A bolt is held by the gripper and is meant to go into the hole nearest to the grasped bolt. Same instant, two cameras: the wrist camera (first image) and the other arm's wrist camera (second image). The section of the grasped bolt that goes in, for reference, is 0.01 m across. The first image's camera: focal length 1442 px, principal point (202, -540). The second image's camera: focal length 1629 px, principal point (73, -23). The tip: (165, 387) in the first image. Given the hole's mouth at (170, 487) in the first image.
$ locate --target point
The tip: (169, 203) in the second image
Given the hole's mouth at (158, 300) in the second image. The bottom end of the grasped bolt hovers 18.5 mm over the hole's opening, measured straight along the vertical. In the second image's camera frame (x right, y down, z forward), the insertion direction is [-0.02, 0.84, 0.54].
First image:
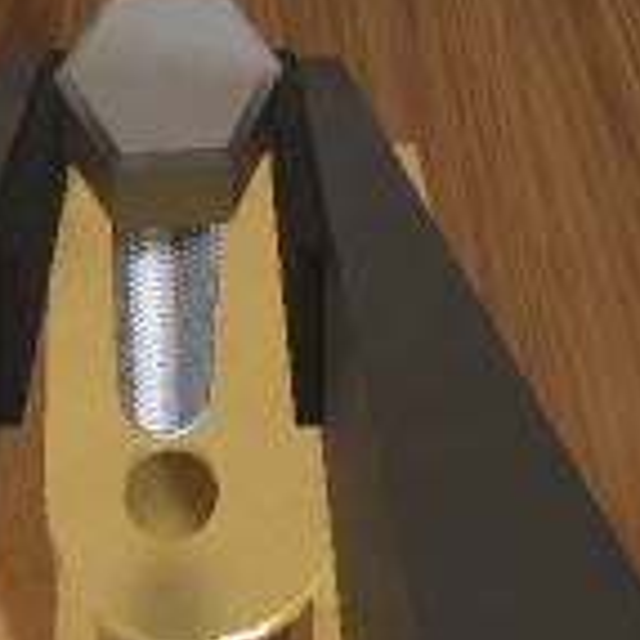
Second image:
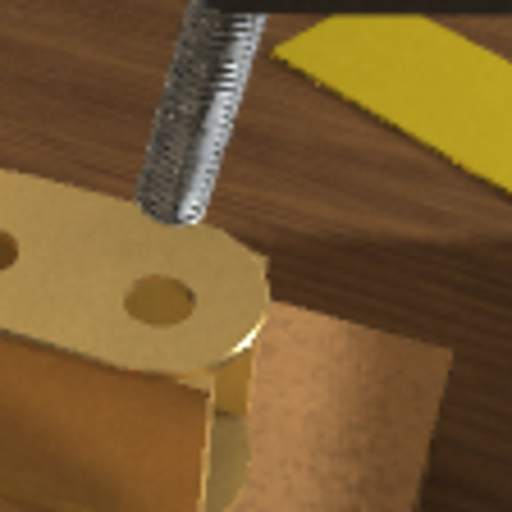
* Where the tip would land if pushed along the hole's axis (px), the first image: (166, 495)
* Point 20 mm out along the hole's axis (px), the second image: (165, 191)
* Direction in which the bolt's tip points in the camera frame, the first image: [-0.02, 0.81, 0.58]

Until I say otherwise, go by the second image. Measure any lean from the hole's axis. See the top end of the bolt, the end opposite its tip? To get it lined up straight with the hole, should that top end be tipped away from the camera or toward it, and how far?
Away from the camera, 2 degrees.

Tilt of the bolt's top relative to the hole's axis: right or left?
Right

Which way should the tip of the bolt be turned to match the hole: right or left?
Right
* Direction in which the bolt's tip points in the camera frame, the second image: [-0.18, 0.80, 0.57]
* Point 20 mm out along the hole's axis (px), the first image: (168, 370)
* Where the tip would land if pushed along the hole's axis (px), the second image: (162, 303)
